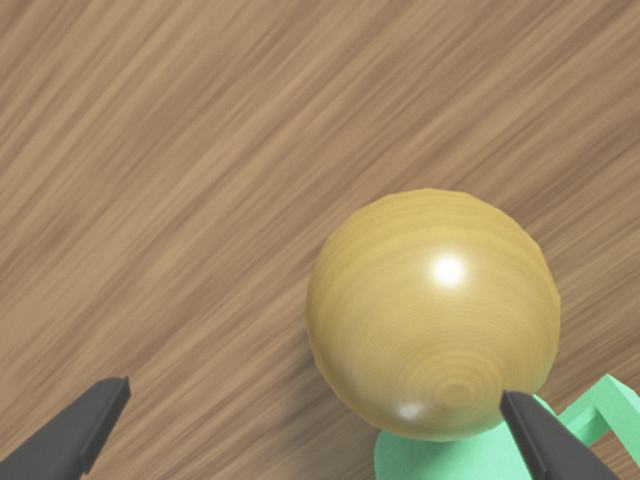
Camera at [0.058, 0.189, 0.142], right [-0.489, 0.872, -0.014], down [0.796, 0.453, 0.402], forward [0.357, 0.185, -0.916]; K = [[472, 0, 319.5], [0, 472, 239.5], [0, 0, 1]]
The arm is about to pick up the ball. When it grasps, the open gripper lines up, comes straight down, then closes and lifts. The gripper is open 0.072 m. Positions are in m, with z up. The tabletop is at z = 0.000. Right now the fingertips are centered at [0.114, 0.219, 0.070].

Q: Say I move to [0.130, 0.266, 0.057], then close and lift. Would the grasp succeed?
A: No
